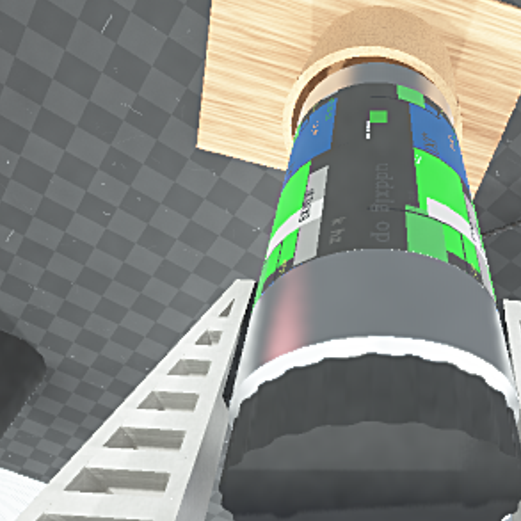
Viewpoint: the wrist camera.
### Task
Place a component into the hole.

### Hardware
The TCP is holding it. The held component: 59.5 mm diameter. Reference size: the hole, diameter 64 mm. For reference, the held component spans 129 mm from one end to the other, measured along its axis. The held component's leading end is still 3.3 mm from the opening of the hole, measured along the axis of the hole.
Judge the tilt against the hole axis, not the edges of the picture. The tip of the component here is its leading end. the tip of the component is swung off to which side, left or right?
left

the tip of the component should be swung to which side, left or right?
right

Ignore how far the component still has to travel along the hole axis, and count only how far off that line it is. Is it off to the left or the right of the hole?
right

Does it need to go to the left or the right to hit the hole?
left

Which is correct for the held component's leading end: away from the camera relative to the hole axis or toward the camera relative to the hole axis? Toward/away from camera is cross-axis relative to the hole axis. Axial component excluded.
Toward

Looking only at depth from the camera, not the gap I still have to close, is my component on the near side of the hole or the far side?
It's on the near side.

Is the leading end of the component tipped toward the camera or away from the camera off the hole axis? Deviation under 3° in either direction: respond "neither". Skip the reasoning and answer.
Toward

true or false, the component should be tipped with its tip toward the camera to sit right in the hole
false

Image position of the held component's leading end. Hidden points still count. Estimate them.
[376, 131]

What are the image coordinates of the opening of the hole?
[372, 134]

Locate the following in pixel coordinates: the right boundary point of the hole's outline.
[451, 146]

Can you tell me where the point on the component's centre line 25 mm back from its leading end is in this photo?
[376, 170]

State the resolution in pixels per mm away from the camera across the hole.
2.3

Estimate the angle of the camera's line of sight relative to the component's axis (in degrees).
32

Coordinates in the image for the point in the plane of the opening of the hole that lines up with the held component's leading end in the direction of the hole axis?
[377, 128]
